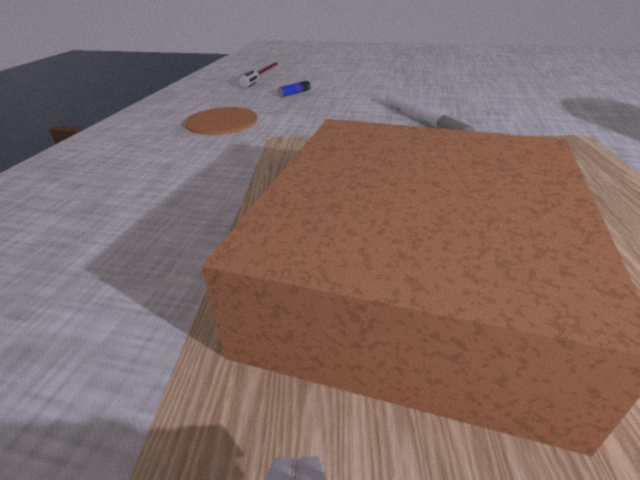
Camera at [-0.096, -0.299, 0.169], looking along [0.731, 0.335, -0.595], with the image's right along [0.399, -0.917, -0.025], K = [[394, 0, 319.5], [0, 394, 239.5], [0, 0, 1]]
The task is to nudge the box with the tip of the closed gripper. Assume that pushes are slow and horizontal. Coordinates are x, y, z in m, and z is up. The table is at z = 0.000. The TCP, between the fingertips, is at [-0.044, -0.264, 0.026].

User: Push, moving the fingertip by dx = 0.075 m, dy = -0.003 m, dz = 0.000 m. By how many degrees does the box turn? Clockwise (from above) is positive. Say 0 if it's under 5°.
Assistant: 0

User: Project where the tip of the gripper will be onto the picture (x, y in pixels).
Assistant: [371, 319]

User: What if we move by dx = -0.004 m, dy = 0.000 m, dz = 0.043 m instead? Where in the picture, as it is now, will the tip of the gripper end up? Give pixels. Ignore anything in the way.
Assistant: [282, 411]

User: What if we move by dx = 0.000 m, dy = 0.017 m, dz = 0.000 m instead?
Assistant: [254, 450]

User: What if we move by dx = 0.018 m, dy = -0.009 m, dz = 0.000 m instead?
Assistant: [339, 431]
